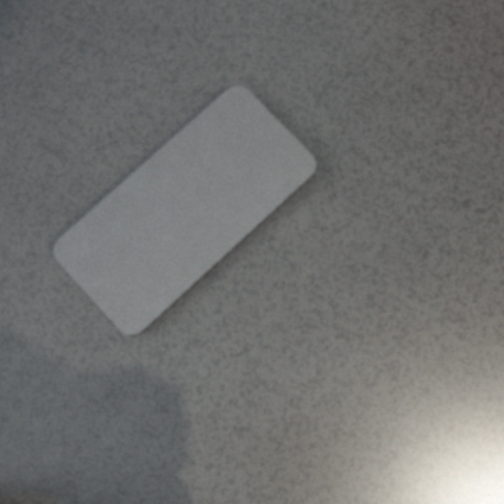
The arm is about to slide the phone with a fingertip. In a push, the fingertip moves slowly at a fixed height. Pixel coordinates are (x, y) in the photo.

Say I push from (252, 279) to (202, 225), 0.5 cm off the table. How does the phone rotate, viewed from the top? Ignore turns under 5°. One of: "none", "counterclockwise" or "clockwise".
none
